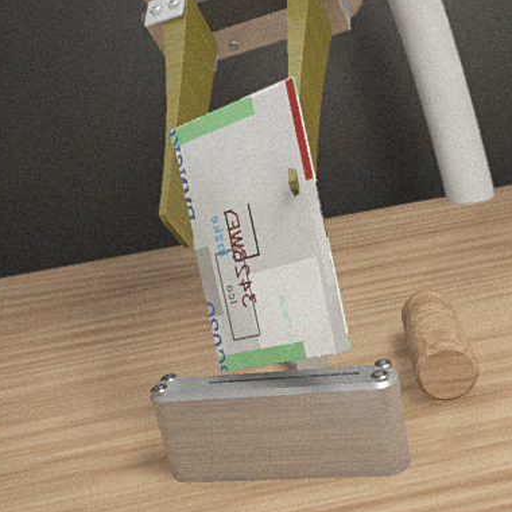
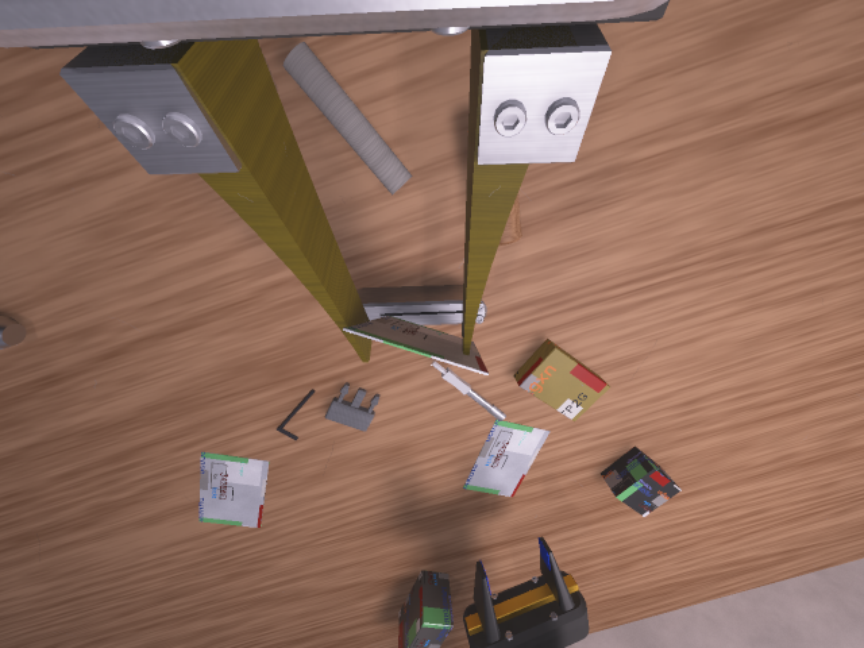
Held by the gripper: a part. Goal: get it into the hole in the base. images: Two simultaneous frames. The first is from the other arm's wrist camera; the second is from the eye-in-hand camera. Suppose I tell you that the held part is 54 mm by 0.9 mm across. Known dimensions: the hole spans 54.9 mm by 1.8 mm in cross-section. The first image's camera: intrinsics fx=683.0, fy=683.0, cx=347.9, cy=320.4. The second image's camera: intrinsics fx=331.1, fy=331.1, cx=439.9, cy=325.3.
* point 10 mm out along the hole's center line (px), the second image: (424, 319)
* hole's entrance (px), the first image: (281, 378)
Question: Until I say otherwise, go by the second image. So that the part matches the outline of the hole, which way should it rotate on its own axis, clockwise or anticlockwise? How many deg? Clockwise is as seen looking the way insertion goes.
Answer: 18° anticlockwise
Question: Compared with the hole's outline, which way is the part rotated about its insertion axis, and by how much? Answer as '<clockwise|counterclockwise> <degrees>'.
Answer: clockwise 18
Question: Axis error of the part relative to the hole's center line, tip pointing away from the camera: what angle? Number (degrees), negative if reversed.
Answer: +19
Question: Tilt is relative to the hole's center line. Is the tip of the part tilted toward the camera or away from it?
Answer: away
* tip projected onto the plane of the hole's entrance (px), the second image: (430, 323)
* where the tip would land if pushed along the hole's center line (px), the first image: (287, 386)
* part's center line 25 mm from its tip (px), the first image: (266, 288)
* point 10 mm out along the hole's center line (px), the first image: (276, 351)
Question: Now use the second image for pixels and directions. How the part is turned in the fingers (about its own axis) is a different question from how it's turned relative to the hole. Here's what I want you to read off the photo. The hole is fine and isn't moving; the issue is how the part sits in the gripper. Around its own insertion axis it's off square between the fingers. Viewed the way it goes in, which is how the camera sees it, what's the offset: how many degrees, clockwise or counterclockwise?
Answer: 18 degrees clockwise
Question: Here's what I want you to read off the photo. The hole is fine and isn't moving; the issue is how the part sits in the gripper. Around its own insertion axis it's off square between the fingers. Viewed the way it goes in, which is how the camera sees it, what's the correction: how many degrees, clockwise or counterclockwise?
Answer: 18 degrees counterclockwise
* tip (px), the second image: (431, 329)
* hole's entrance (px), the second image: (423, 313)
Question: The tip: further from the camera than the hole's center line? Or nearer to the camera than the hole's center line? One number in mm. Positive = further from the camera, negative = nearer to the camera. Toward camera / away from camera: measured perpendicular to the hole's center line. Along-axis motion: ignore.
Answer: +7.3
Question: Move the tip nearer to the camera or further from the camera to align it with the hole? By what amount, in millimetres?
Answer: 7.3 mm nearer
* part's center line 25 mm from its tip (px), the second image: (428, 333)
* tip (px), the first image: (282, 362)
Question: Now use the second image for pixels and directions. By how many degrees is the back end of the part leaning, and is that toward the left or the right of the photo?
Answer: 5°, toward the left.
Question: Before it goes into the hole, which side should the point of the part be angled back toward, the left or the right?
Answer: It should be angled back toward the left.
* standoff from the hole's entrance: 9.2 mm
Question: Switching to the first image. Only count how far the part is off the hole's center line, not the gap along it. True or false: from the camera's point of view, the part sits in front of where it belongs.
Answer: True
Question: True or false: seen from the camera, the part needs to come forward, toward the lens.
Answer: False
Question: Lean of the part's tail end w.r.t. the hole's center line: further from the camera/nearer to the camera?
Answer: further
